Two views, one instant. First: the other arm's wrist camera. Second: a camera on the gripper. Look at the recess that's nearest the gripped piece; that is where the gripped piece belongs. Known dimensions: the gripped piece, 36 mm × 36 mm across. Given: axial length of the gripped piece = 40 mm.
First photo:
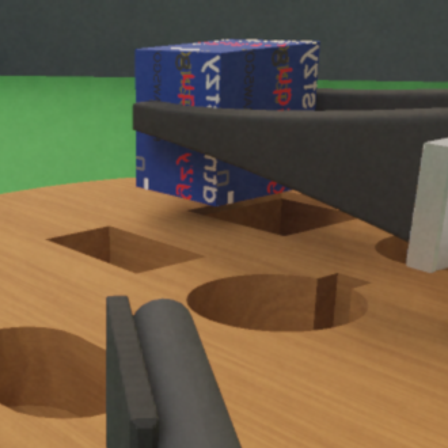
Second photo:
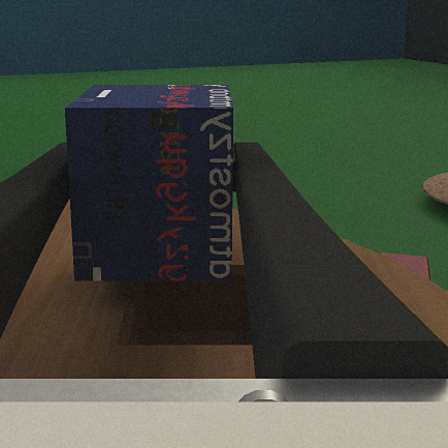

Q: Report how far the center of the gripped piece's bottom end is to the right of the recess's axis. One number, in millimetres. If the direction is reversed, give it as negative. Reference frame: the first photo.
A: -18.5
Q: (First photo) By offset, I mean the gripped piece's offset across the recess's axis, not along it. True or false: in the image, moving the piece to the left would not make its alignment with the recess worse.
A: False
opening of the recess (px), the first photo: [283, 211]
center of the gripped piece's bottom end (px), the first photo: [220, 186]
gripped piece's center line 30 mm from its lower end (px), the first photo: [224, 82]
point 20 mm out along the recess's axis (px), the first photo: [287, 143]
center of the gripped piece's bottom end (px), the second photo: [158, 250]
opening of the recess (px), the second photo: [212, 299]
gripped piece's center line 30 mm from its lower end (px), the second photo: [156, 135]
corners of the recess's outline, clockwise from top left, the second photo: [143, 268], [280, 268], [299, 340], [126, 339]
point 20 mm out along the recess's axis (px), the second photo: [212, 220]
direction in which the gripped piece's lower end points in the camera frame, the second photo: [0.00, 0.97, 0.25]
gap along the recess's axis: 7.4 mm
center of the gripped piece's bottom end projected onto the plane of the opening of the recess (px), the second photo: [159, 277]
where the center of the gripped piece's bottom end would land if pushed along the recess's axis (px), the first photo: [219, 211]
